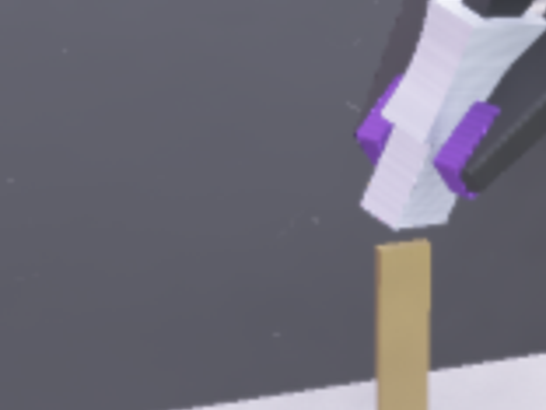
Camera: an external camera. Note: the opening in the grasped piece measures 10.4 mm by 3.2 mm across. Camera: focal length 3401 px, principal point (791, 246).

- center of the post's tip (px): (403, 245)
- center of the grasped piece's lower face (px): (402, 214)
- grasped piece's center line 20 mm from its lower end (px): (444, 119)
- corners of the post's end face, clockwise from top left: (376, 245), (426, 238), (430, 244), (380, 251)
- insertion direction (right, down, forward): [-0.06, 0.91, 0.42]
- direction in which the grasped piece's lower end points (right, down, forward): [-0.41, 0.86, 0.31]
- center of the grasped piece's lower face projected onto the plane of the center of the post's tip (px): (402, 241)
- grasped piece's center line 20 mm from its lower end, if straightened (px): (403, 113)

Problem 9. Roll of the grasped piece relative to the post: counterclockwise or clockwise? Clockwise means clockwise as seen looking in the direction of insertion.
counterclockwise

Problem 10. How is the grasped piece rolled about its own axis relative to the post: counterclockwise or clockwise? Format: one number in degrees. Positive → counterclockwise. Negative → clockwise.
31

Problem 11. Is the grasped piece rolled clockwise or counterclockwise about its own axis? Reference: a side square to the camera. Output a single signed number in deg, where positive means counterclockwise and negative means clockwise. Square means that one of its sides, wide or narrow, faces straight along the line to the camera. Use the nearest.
-31

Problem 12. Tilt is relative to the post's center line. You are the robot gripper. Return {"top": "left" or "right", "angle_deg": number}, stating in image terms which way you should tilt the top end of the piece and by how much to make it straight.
{"top": "left", "angle_deg": 21}

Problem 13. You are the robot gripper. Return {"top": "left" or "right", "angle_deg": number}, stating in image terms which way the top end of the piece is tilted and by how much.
{"top": "right", "angle_deg": 21}
